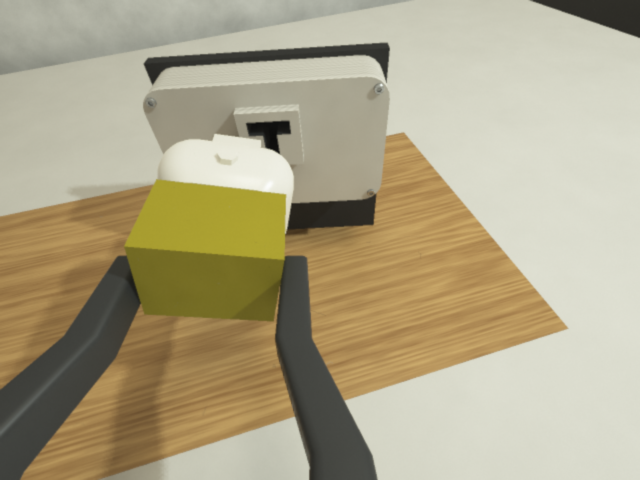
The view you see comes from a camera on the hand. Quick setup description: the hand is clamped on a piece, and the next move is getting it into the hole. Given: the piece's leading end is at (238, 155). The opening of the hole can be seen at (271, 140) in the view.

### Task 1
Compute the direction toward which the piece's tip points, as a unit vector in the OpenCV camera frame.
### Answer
[-0.05, -0.70, 0.71]
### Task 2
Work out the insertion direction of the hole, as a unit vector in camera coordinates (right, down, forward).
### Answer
[-0.02, -0.74, 0.67]
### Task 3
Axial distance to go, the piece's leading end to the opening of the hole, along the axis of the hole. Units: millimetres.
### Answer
13 mm
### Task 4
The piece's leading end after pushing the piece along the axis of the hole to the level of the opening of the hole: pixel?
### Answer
(241, 140)
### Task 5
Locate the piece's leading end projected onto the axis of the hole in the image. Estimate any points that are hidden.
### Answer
(269, 156)
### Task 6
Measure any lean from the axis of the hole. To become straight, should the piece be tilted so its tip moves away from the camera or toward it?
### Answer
It should be tilted so its tip moves toward the camera.
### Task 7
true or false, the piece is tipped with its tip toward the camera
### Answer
false
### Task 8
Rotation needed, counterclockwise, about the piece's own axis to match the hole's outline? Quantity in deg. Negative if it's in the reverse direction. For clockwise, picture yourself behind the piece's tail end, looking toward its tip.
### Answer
14
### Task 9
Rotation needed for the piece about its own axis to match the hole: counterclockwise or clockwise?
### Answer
counterclockwise
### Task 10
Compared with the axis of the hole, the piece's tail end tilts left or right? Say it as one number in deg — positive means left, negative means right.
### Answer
-1
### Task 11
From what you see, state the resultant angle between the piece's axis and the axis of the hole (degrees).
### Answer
3
